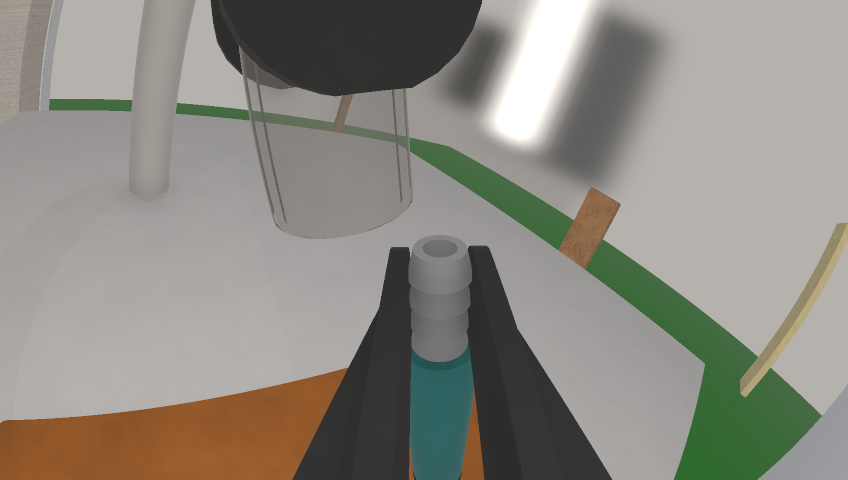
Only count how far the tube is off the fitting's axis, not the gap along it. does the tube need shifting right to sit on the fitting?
yes
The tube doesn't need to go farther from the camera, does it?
Yes, it does.
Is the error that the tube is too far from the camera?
No
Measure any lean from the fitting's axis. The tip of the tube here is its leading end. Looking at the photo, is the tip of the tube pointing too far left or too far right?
It's pointing too far right.
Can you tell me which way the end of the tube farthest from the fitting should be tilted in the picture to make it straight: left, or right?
Right
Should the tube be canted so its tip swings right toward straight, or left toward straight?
Left
